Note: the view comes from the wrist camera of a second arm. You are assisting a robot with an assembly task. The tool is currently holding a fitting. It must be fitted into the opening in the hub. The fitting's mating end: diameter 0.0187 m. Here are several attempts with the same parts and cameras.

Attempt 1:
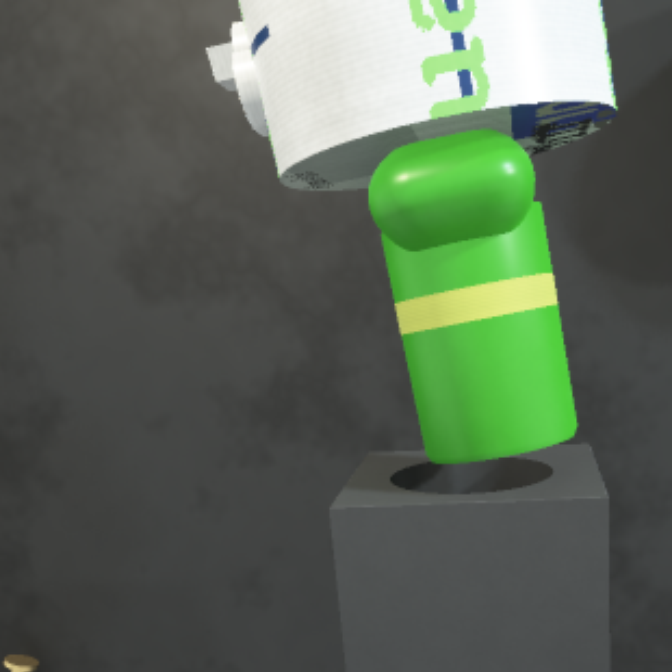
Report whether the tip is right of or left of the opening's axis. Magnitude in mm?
4 mm right
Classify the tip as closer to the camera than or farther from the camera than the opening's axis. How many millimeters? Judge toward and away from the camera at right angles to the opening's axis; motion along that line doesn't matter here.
5 mm closer
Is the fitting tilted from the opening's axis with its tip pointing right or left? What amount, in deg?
8.0 deg right

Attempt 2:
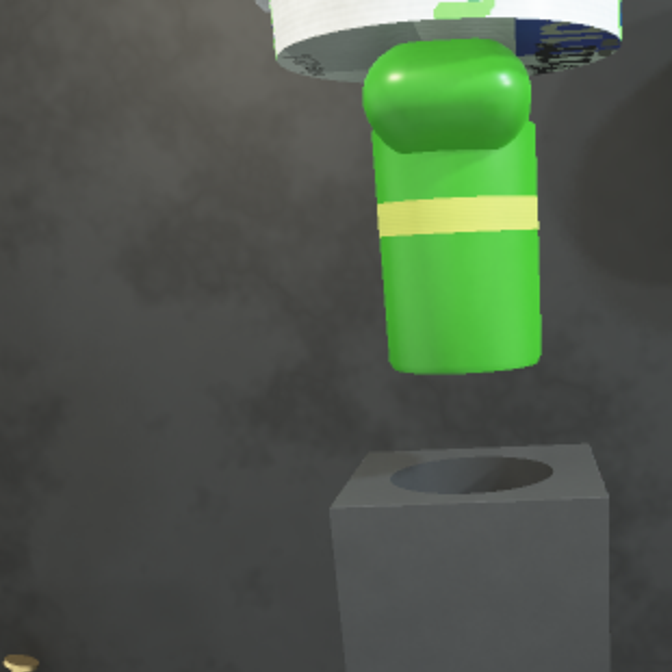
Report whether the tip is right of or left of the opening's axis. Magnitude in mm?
0 mm
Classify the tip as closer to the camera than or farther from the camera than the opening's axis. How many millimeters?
0 mm
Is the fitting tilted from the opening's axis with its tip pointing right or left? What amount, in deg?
0.0 deg

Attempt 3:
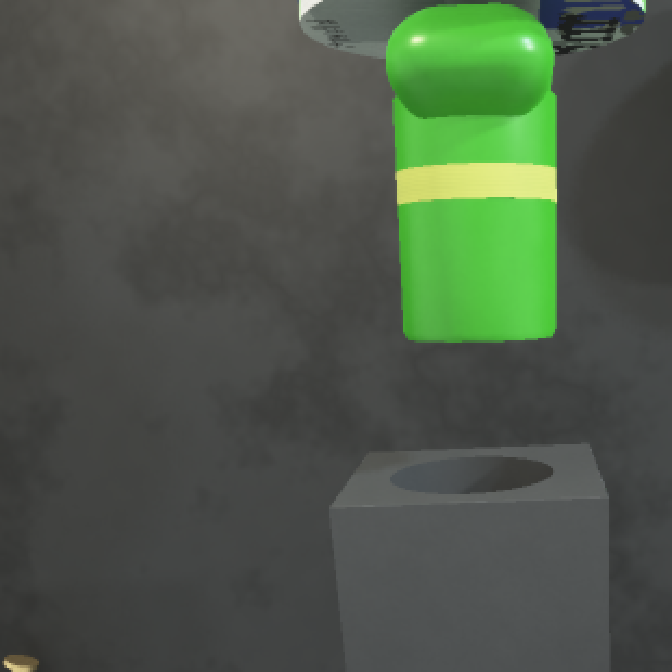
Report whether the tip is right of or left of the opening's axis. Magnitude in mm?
2 mm right
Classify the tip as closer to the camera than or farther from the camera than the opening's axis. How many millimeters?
0 mm
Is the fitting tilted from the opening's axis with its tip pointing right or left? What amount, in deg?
1.4 deg left

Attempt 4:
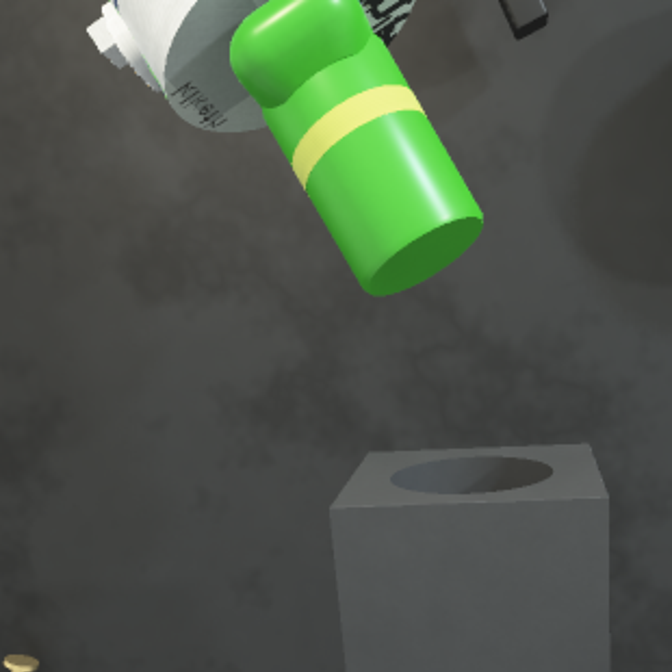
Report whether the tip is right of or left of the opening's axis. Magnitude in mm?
4 mm left
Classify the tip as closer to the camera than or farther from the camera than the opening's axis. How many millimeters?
15 mm farther
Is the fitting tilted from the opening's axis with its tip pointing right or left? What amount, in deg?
26.9 deg right

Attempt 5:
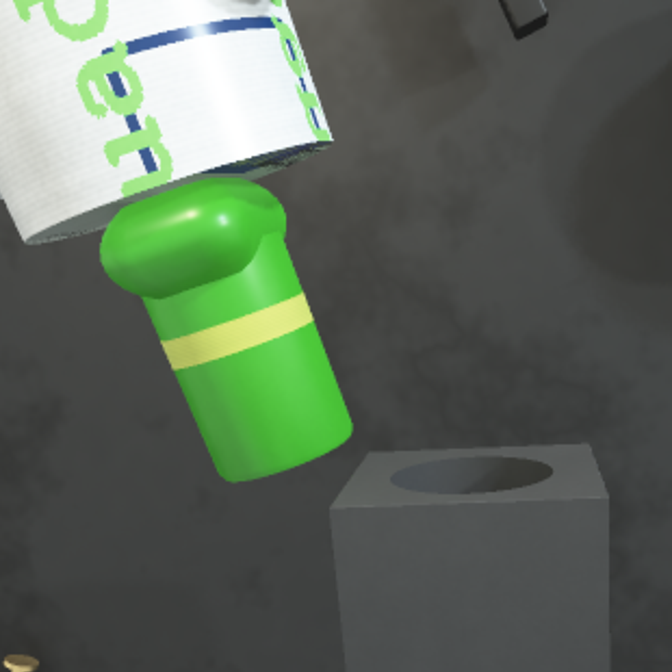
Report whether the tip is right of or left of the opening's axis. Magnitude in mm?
24 mm left
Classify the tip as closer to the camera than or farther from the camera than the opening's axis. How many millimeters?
9 mm farther
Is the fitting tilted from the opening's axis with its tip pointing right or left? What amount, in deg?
15.1 deg right
